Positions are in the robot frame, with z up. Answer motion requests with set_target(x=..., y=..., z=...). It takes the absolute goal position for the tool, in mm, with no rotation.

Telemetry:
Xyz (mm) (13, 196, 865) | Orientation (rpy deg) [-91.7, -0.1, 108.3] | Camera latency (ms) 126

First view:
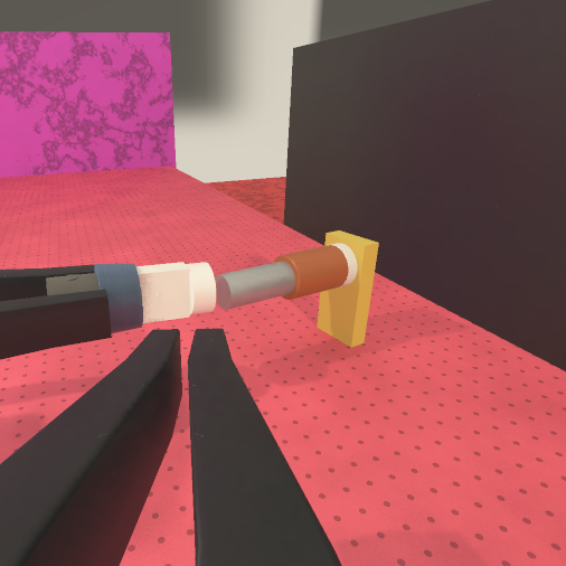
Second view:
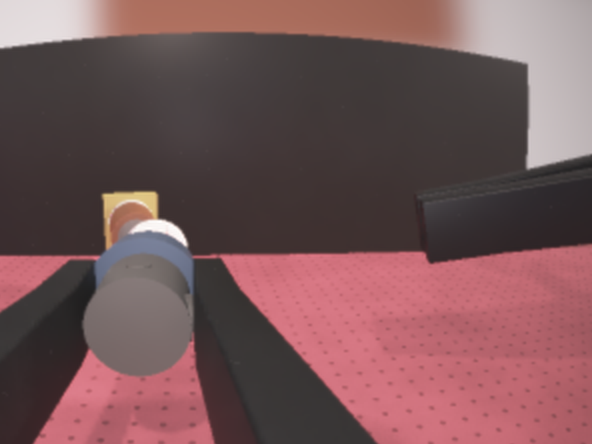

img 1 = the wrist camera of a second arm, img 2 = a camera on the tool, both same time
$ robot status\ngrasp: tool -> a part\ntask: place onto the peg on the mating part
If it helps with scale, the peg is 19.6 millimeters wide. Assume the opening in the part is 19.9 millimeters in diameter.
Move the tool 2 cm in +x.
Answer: set_target(x=33, y=196, z=865)

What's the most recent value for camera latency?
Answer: 126 ms
